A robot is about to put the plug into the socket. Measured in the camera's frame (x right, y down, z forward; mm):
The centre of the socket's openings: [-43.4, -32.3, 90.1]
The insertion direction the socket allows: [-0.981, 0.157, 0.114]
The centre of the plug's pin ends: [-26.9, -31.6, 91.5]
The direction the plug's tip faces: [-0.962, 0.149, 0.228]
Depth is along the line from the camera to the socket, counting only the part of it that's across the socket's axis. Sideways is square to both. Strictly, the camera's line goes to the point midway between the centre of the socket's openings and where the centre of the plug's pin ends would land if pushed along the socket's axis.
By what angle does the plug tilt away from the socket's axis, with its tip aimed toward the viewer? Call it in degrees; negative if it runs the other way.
-6

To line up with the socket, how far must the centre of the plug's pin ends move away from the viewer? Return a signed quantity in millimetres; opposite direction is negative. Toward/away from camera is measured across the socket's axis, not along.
-2

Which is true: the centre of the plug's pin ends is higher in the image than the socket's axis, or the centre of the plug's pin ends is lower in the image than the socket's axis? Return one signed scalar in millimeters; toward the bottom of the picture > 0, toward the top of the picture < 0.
4

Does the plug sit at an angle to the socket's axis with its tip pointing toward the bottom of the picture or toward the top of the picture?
Down
